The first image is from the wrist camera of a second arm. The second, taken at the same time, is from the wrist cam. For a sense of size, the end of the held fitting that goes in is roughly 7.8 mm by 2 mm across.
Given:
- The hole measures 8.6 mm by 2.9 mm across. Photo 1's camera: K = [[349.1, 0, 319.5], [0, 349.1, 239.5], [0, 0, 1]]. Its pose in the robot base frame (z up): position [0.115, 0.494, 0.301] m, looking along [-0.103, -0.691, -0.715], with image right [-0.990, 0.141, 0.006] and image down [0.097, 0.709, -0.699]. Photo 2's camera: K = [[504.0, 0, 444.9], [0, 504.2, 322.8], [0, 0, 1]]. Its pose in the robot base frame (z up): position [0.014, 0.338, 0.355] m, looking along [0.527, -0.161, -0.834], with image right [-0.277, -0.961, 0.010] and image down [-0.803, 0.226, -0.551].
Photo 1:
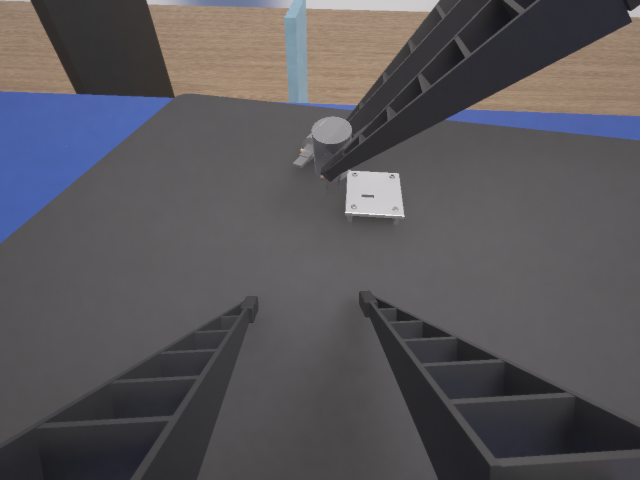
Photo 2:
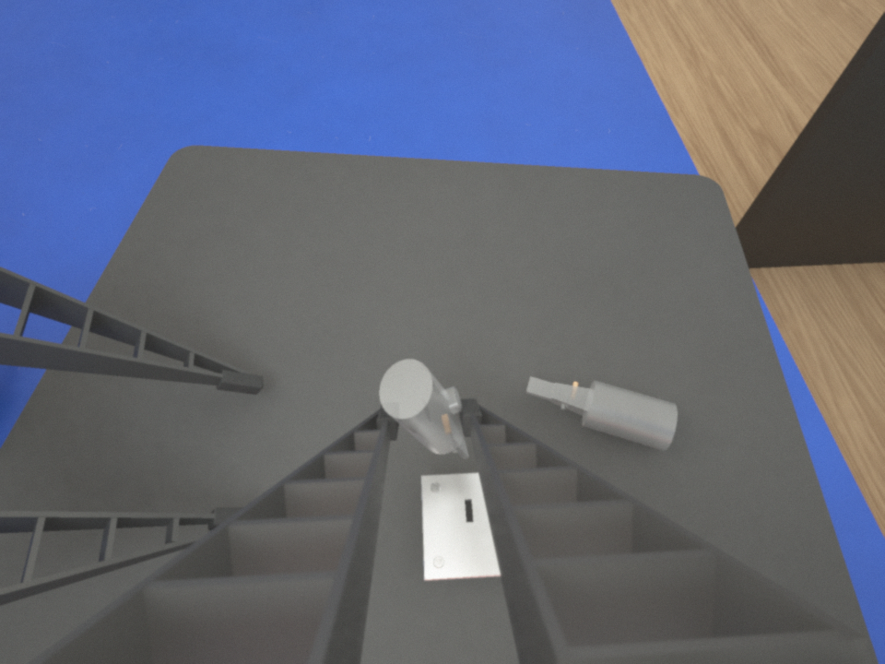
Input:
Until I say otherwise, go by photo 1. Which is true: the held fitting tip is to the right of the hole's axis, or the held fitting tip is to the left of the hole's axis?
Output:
left

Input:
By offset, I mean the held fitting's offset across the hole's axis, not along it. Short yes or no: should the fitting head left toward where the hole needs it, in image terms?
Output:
No

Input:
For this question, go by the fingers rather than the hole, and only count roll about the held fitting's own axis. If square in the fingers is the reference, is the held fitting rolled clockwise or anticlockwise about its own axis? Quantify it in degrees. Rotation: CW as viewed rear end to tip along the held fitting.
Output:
10° anticlockwise

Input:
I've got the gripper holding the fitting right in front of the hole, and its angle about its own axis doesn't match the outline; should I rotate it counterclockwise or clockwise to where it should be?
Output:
Rotate it 10° clockwise.

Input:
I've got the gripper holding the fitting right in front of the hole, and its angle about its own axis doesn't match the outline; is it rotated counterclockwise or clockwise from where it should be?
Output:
It's rotated 10° counterclockwise from where it should be.

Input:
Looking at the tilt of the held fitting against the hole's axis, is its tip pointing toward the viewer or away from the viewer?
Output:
away

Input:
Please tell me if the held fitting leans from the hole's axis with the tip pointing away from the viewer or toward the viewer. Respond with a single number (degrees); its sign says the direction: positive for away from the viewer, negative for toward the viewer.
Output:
20

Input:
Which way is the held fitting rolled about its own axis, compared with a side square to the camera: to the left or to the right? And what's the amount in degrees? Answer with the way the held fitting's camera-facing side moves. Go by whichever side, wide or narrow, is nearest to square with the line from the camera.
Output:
Can't tell exactly from this view: somewhere between 1° right and 34° right. A closer look or another angle would help.
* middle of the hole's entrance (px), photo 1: (367, 196)
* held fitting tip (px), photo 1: (332, 193)
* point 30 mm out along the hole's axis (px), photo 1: (372, 157)
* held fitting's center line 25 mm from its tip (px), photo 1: (332, 171)
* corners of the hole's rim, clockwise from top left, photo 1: (361, 194), (374, 195), (374, 197), (361, 197)
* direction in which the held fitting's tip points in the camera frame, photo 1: [0.04, 0.41, 0.91]
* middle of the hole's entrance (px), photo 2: (469, 510)
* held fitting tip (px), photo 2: (464, 450)
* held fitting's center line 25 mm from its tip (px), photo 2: (444, 428)
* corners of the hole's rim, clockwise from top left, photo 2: (464, 499), (471, 498), (473, 522), (466, 522)
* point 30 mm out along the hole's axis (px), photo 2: (473, 489)
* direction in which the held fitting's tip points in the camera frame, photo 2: [0.34, 0.52, 0.79]
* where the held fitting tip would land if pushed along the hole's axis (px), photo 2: (464, 450)
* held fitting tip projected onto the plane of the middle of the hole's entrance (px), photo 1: (332, 193)
